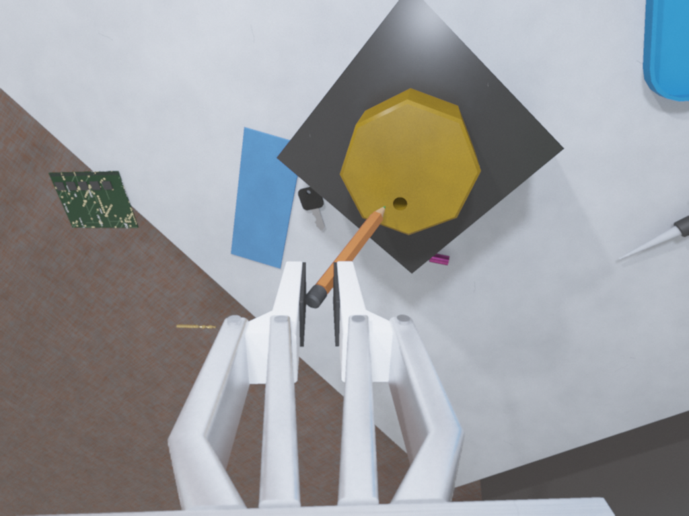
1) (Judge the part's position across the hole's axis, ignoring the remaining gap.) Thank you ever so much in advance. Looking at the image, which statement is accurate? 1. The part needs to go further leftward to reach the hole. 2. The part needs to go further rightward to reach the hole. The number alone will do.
2
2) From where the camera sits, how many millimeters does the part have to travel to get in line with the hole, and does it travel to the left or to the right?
8.3 mm, to the right
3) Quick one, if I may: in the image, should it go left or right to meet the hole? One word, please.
right
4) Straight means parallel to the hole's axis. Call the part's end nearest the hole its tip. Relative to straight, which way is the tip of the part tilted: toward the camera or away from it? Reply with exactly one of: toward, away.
toward
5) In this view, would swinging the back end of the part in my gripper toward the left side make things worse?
Yes
